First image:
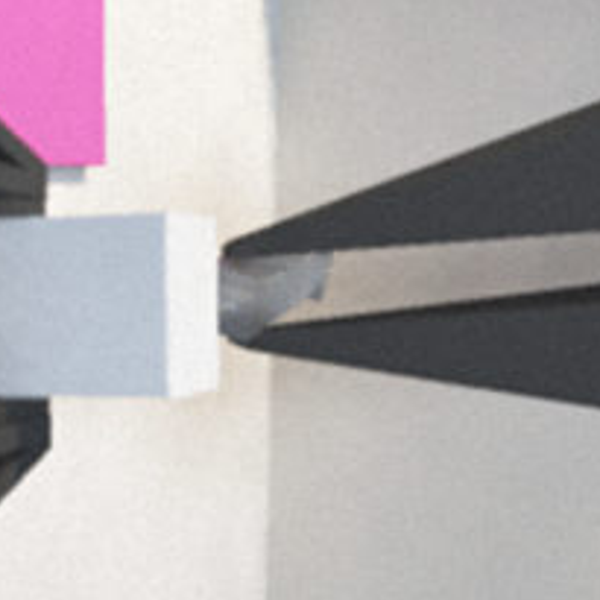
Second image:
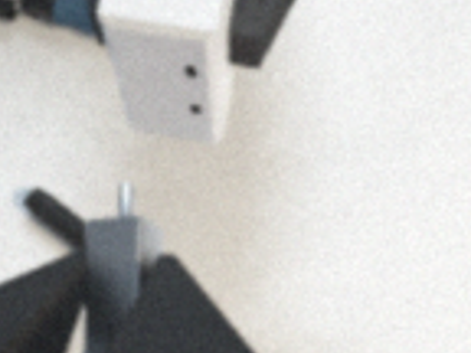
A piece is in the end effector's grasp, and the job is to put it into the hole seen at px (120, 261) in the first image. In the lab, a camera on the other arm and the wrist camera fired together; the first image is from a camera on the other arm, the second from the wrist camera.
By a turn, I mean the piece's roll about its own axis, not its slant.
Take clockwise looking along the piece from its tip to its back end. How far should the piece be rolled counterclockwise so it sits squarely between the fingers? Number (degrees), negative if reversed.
18
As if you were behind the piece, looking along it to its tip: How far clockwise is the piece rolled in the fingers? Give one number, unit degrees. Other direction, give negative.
-18
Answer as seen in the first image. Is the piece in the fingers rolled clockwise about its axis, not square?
Yes
